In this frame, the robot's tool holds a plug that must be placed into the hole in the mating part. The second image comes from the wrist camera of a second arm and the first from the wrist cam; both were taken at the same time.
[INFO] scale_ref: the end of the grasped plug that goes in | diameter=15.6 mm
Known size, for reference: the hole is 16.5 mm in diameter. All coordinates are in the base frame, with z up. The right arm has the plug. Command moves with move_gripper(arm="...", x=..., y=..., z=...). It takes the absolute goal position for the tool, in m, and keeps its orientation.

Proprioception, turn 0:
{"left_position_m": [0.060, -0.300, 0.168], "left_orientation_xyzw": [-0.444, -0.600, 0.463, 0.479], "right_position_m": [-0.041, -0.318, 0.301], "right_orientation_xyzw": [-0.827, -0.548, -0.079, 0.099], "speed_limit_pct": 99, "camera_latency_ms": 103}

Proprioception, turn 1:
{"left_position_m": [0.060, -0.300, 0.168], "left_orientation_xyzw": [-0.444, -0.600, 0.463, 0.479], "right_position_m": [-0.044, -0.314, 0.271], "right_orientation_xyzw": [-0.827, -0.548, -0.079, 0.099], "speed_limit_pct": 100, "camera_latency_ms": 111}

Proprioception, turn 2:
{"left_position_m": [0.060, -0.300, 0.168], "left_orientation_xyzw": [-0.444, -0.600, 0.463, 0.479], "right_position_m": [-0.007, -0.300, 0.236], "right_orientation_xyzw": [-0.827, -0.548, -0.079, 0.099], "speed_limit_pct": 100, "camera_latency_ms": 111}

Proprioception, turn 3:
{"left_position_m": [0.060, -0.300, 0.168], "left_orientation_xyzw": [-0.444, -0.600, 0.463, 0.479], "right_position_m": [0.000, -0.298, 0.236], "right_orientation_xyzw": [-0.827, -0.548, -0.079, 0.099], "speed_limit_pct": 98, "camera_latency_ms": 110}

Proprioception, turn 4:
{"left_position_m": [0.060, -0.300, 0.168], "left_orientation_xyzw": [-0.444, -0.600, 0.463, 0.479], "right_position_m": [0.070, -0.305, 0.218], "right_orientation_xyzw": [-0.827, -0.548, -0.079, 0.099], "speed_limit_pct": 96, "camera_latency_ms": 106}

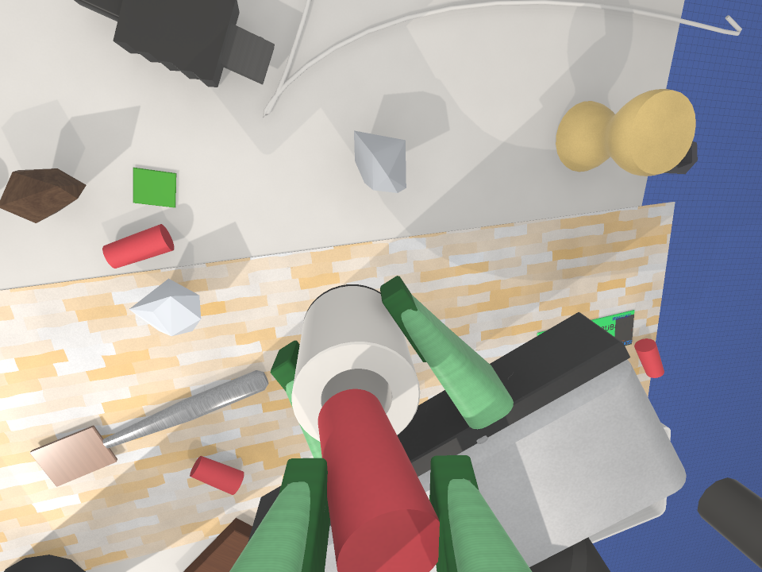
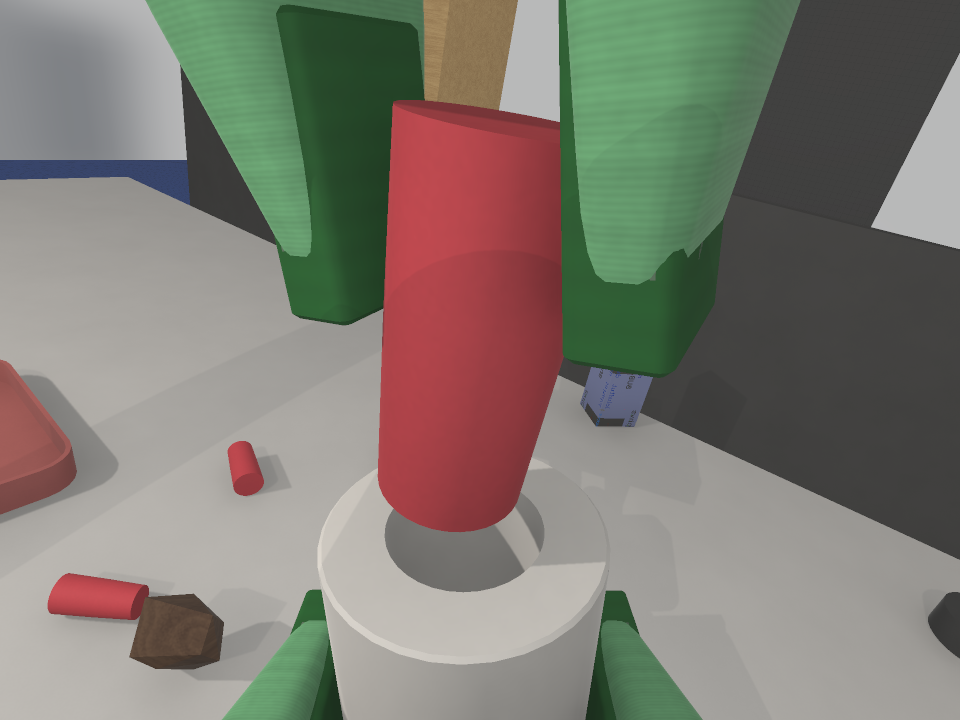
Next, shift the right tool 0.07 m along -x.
move_gripper(arm="right", x=0.000, y=-0.305, z=0.218)

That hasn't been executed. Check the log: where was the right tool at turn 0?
[-0.041, -0.318, 0.301]
